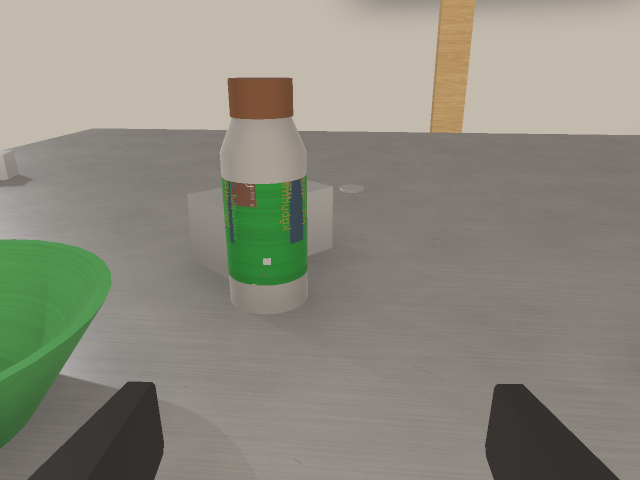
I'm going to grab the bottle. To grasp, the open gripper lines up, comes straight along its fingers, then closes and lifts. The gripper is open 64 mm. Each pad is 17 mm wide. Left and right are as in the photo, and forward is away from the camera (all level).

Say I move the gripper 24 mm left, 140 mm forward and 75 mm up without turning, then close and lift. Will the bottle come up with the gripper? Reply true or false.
false

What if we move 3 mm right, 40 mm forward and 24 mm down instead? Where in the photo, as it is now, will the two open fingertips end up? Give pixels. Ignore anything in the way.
(224, 385) and (444, 386)
